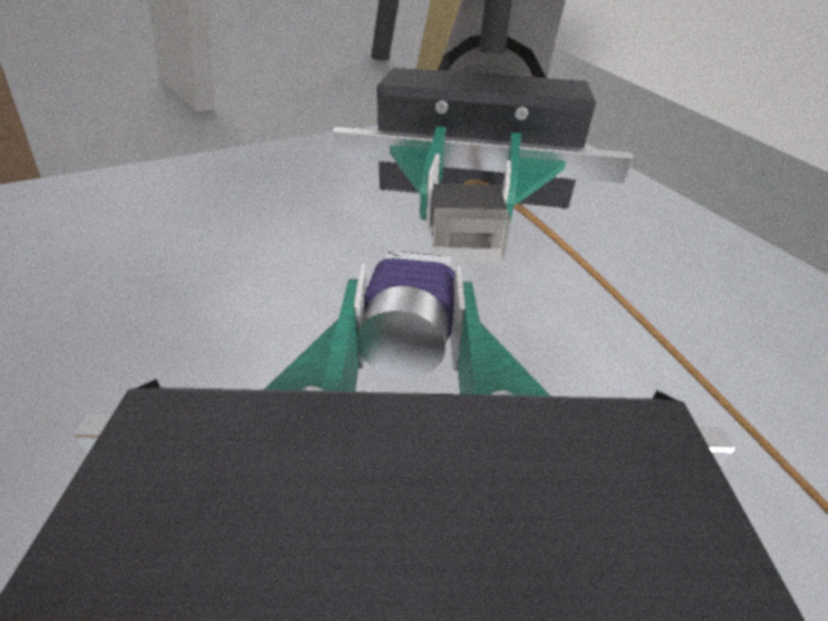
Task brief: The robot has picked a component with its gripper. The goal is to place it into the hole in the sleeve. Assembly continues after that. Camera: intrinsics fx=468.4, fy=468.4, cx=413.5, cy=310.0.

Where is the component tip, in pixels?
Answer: (420, 260)

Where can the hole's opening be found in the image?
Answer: (470, 241)

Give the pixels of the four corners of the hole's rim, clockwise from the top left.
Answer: (449, 232), (493, 233), (491, 249), (448, 248)

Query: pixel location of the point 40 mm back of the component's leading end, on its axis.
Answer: (403, 332)

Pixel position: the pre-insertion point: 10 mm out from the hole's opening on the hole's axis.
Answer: (473, 257)

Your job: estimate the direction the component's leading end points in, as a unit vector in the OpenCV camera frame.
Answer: [0.12, -0.56, 0.82]

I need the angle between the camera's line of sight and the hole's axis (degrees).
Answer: 32 degrees

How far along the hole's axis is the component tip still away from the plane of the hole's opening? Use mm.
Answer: 5.2 mm

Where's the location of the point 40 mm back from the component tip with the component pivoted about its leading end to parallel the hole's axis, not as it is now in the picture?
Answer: (421, 344)

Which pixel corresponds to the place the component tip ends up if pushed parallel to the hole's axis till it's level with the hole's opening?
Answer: (420, 251)

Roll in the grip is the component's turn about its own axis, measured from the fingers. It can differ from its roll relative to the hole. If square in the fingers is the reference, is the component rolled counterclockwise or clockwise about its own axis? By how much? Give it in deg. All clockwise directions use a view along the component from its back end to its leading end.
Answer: Clockwise, 1 degree

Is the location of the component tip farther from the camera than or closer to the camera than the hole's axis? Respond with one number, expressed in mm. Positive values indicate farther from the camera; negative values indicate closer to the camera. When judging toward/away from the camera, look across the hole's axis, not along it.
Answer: +2.5

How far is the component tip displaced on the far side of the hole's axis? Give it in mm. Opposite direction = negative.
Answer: +2.5

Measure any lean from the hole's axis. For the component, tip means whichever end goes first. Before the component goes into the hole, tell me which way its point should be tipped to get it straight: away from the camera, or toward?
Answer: Toward

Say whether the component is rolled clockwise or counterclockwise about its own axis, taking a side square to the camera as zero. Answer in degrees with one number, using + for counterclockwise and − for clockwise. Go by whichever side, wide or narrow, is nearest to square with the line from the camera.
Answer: +9

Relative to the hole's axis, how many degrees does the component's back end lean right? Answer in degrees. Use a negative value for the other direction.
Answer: -6

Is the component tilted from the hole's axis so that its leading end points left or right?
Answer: Right

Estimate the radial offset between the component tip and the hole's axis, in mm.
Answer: 17.1 mm

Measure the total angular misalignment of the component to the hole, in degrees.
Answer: 9 degrees
